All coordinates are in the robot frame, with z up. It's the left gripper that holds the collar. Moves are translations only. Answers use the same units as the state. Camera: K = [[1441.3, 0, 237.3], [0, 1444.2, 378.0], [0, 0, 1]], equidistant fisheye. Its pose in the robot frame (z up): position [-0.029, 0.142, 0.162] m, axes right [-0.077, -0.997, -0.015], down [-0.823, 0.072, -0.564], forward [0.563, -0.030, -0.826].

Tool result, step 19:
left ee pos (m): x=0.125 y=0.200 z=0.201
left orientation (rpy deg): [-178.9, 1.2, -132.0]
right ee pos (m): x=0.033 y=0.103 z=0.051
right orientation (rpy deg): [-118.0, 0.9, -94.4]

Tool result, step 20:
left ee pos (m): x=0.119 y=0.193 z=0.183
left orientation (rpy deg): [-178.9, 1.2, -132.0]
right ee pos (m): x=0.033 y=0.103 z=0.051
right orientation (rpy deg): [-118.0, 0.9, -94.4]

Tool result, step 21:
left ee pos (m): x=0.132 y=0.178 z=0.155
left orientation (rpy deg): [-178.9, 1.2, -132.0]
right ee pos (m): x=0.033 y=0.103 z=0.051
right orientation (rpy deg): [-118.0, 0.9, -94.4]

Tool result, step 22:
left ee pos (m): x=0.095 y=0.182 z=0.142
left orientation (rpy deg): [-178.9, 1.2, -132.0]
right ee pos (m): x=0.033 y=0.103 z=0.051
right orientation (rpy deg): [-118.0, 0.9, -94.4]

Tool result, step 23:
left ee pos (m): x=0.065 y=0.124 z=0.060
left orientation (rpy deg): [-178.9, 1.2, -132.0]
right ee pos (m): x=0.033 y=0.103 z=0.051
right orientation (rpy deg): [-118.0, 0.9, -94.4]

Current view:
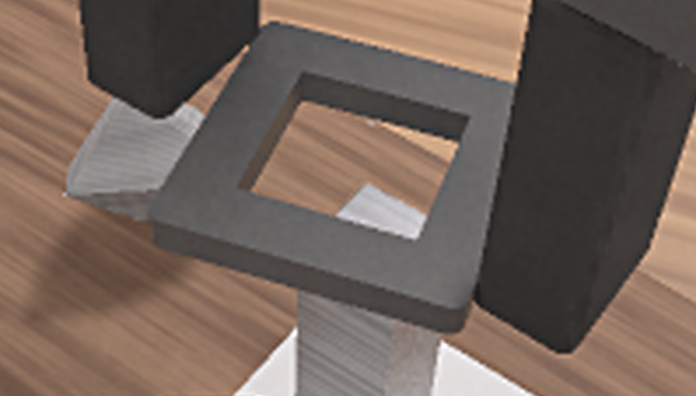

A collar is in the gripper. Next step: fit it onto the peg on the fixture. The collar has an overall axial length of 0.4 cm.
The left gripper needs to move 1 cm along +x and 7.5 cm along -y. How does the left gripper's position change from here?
x=0.010 y=-0.075 z=0.000
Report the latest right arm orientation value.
[-118.0, 0.9, -94.4]
